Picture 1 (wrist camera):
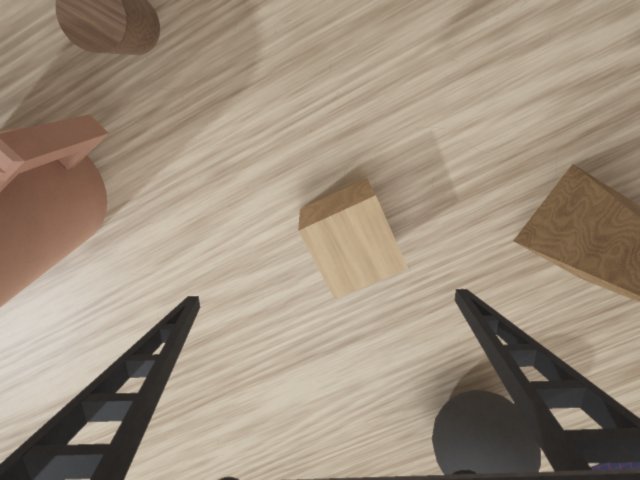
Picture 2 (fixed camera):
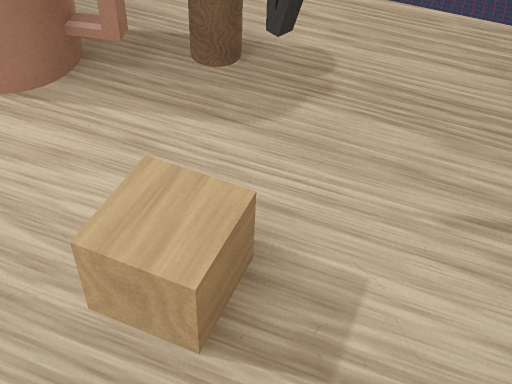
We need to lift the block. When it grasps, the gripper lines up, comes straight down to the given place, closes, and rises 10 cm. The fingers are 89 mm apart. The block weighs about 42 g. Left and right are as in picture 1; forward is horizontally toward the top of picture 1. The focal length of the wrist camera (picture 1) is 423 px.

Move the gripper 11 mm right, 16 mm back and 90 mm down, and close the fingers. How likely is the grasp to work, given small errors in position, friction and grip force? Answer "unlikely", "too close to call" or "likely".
likely
